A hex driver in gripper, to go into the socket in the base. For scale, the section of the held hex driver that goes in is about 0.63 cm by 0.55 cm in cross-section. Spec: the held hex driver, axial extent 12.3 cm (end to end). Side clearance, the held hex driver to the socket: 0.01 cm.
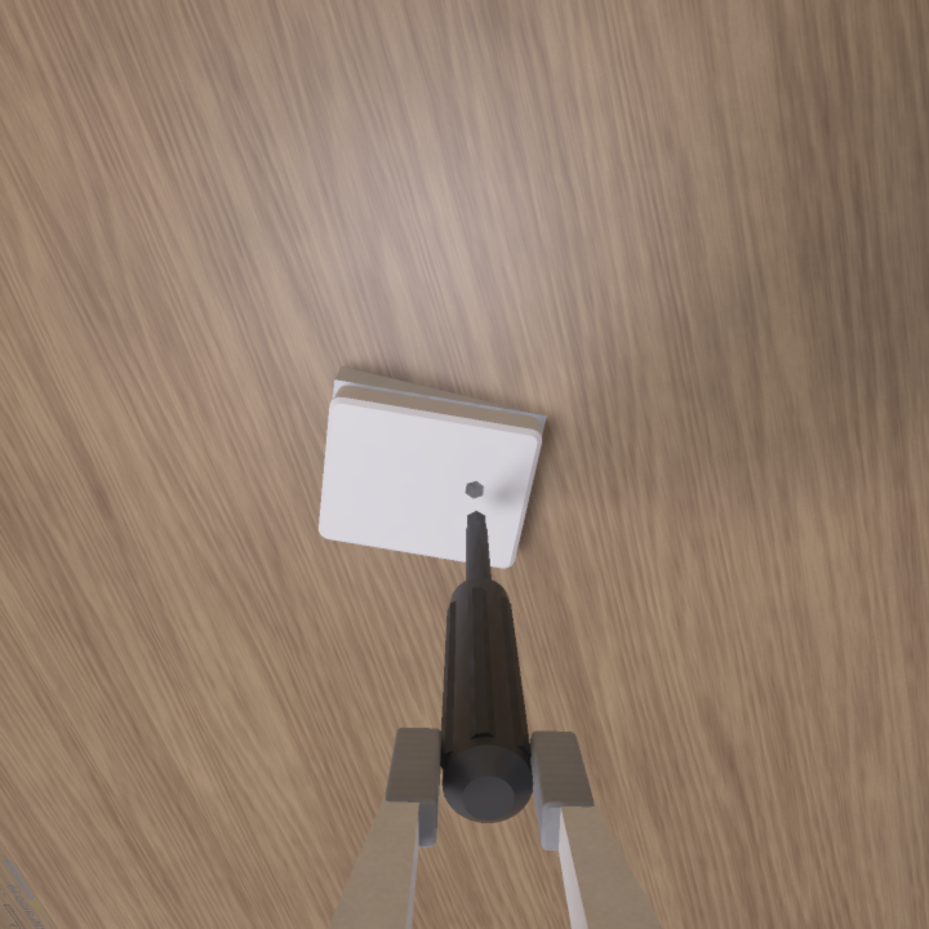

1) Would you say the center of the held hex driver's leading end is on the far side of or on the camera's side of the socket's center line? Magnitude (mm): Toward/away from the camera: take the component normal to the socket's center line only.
far side, 3.6 mm
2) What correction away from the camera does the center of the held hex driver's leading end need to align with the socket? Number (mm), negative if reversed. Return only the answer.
-3.6
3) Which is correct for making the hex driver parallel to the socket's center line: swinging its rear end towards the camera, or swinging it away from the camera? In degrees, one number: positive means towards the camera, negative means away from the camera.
-12
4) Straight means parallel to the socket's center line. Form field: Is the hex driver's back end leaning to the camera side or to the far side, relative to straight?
The back end leans 12° to the camera side.
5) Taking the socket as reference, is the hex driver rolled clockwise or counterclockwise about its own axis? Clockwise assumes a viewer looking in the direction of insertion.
counterclockwise
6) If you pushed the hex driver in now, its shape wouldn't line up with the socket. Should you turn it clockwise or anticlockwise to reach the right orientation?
Turn it clockwise.
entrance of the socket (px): [474, 489]
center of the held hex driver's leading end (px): [476, 519]
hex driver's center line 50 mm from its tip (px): [479, 588]
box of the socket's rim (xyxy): [465, 481, 484, 498]
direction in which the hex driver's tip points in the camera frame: [0.01, -0.26, 0.97]
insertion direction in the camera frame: [0.06, -0.45, 0.89]
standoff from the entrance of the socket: 12.1 mm
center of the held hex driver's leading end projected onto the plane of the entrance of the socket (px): [477, 500]
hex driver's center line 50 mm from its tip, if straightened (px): [468, 624]
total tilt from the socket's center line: 12 degrees
